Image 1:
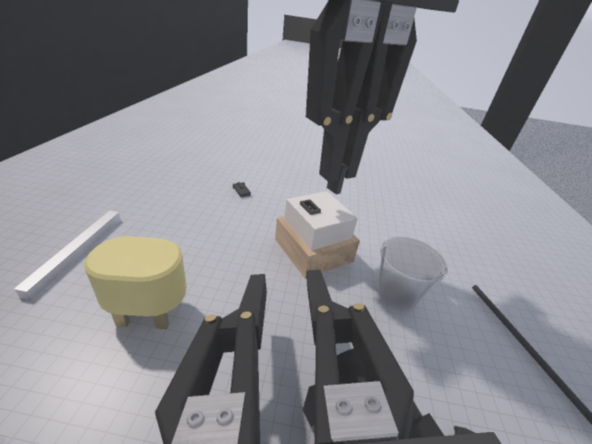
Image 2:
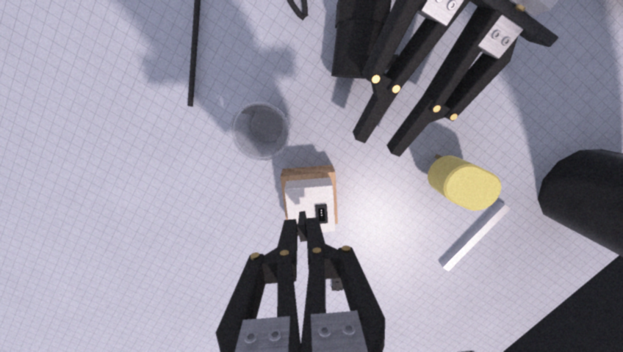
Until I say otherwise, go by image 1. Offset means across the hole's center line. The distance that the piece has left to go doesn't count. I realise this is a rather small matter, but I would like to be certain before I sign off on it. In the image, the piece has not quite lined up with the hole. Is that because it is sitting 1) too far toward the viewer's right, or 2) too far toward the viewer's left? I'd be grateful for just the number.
1

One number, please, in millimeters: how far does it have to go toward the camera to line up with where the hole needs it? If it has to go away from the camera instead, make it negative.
+4 mm

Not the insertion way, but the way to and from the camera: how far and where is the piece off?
4 mm too far from the camera
